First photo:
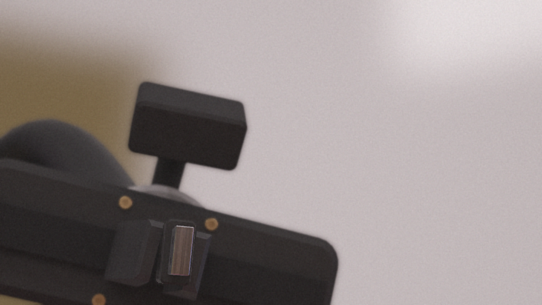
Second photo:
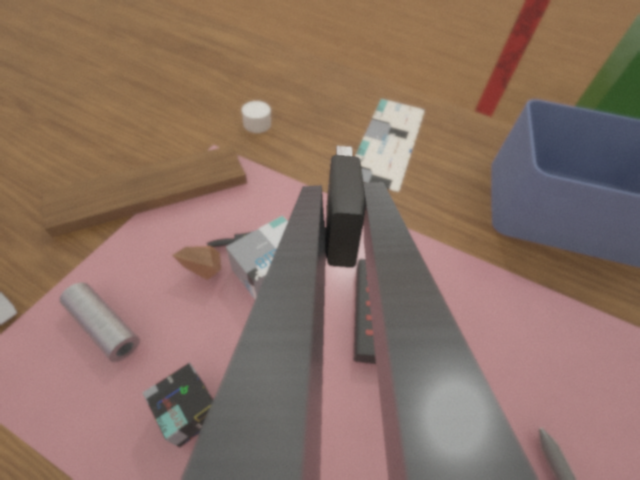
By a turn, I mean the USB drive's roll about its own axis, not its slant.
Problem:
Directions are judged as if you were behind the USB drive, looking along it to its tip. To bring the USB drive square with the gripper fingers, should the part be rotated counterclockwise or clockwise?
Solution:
Counterclockwise

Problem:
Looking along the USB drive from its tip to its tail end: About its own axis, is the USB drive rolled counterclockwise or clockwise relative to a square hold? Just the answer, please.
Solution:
Counterclockwise

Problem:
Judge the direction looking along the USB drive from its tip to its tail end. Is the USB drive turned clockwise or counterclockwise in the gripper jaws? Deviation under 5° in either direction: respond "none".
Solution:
Counterclockwise
